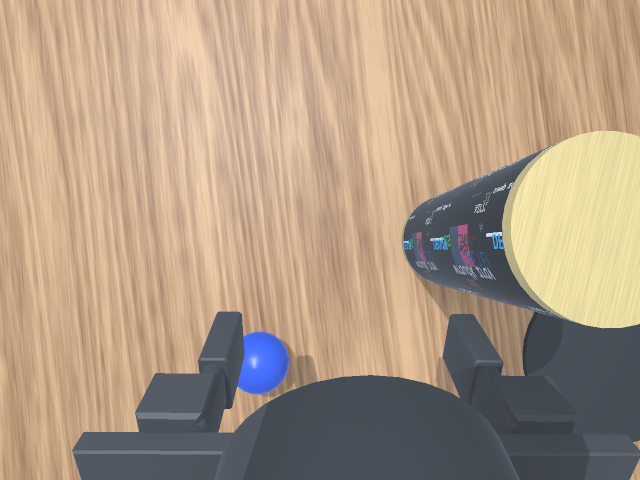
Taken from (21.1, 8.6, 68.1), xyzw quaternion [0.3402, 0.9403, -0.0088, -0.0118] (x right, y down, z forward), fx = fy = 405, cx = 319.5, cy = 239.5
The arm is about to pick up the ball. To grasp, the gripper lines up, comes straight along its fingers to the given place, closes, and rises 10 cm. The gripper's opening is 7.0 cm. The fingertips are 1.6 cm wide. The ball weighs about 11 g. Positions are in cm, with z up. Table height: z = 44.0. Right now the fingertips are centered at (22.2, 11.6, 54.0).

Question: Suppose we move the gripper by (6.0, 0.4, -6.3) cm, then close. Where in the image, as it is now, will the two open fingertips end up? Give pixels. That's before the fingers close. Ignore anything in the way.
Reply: (178, 392) and (319, 393)

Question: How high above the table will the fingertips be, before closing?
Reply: 3.7 cm

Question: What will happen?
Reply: The fingers miss it, and close on air.

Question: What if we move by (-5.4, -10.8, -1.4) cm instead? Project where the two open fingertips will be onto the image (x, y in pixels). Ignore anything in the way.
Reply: (179, 22) and (360, 26)

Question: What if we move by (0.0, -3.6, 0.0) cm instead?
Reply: (176, 253) and (378, 255)

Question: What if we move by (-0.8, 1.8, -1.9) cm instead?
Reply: (296, 346) and (474, 348)
